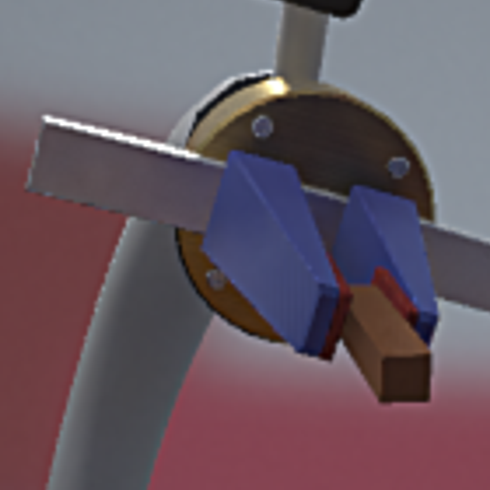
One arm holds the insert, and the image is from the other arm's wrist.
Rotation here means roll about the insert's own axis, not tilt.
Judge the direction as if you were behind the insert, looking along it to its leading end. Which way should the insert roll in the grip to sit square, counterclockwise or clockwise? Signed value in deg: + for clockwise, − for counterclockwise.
-15.6
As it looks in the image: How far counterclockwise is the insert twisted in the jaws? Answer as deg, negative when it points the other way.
15.6
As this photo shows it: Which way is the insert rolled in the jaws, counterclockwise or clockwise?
counterclockwise
